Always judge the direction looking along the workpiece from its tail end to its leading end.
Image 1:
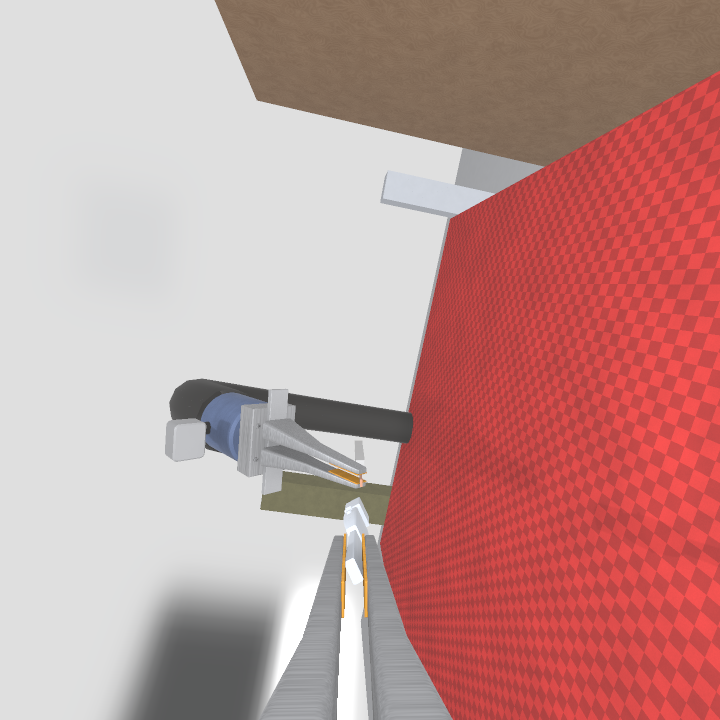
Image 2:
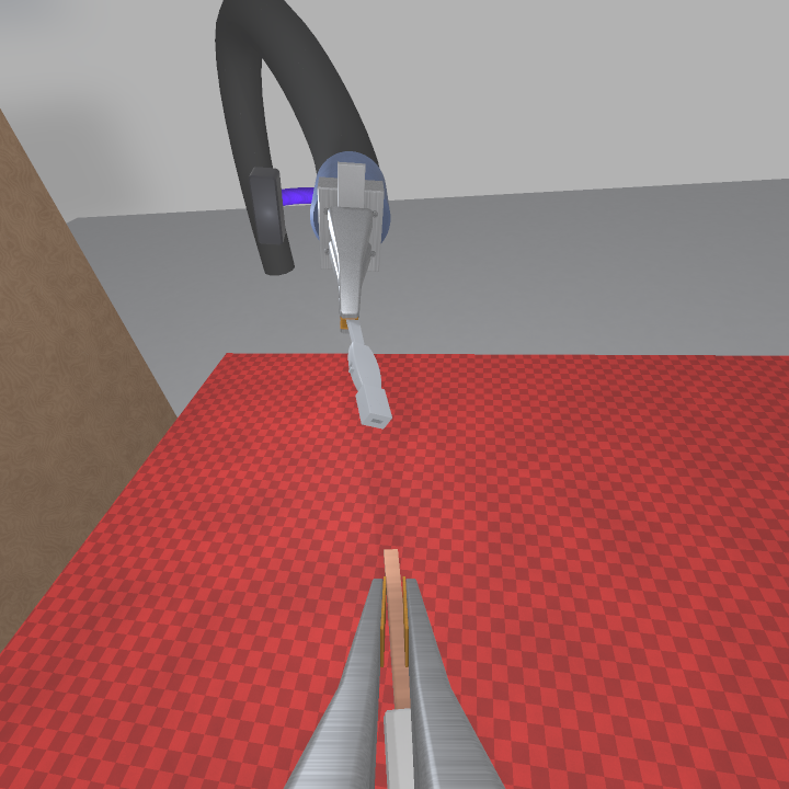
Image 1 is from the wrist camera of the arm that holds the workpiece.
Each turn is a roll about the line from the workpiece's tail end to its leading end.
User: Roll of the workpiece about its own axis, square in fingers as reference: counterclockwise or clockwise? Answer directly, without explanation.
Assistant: Counterclockwise
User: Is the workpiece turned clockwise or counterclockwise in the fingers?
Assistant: Counterclockwise
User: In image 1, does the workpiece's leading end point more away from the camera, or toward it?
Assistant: Away
